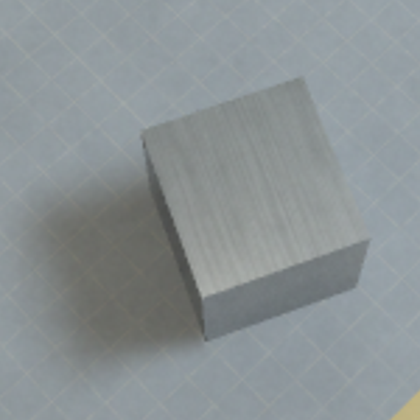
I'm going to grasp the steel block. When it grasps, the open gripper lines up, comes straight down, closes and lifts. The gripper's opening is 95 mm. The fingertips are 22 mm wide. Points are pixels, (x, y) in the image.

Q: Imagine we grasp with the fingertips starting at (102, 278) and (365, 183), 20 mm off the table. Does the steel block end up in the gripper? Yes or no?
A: Yes
